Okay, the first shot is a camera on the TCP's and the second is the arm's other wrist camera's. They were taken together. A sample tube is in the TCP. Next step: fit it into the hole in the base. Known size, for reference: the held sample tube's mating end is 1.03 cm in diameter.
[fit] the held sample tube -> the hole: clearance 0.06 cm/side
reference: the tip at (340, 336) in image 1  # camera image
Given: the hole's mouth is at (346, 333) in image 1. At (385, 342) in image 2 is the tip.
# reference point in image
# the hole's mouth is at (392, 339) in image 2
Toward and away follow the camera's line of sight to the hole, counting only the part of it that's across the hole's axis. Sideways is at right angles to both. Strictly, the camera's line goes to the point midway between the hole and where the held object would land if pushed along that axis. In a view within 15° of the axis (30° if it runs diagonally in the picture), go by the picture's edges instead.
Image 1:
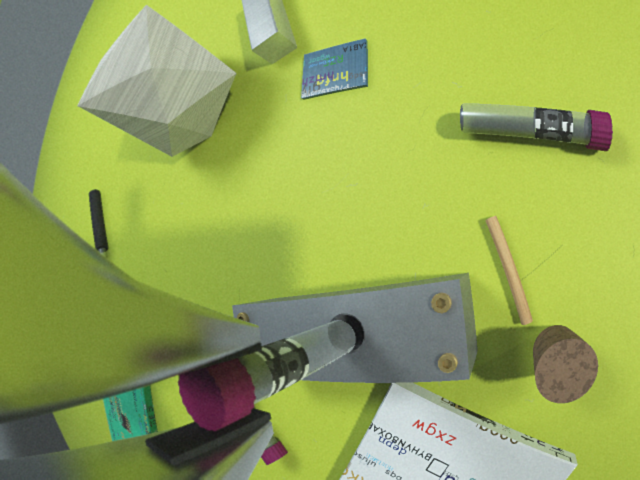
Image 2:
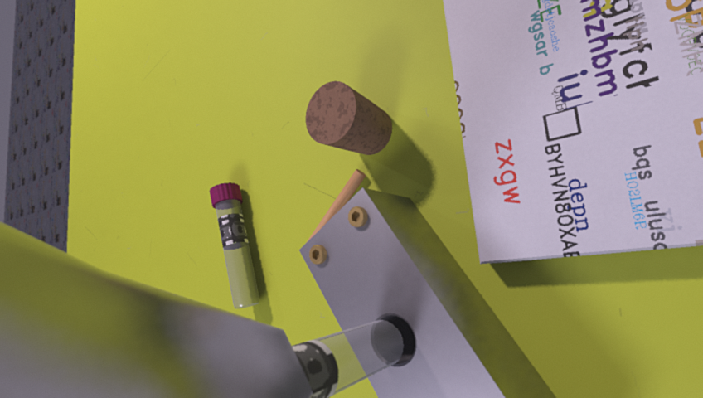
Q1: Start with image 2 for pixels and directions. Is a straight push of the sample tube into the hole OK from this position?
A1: Yes. It's lined up and straight, so guide it straight in.
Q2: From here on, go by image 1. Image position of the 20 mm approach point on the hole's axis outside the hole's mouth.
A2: (309, 350)
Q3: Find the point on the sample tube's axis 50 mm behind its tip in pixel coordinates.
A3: (205, 394)
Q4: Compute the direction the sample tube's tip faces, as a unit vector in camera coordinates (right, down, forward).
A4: [0.51, 0.03, 0.86]
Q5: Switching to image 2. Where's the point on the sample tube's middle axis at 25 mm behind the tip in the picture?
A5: (316, 369)
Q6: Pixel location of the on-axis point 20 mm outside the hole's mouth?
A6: (344, 359)
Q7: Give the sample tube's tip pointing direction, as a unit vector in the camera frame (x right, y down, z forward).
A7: [0.58, 0.07, 0.81]
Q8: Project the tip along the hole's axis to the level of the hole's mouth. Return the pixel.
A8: (392, 338)
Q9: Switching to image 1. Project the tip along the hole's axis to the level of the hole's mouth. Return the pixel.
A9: (346, 334)
